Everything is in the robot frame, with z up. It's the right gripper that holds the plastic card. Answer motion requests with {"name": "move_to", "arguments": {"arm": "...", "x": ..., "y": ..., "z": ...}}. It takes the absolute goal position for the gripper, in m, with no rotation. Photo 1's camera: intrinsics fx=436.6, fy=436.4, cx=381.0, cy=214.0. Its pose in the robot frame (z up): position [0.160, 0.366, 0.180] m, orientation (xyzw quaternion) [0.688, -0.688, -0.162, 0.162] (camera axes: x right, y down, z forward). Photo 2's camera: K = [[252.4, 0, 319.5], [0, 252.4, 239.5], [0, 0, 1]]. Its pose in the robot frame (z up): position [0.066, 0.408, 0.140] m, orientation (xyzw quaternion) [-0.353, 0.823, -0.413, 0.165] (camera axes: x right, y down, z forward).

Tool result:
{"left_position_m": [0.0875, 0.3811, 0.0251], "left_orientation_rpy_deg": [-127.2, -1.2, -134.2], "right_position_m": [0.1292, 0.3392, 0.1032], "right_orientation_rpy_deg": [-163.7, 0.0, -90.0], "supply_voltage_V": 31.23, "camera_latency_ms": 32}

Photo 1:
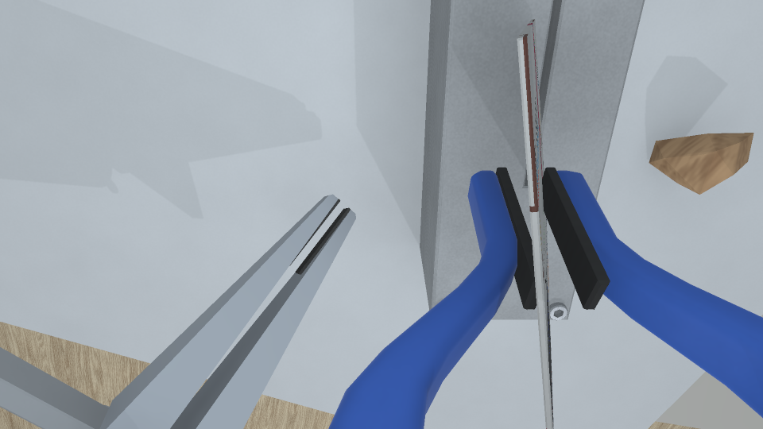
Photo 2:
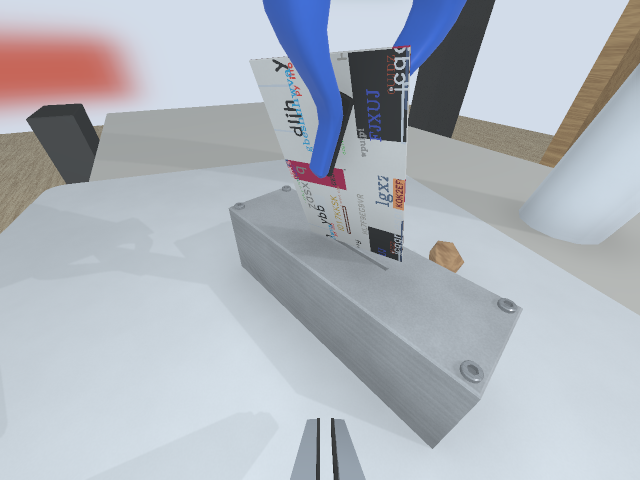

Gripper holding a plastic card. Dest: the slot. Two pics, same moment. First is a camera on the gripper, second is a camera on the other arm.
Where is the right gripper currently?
[0.1292, 0.3392, 0.1032]
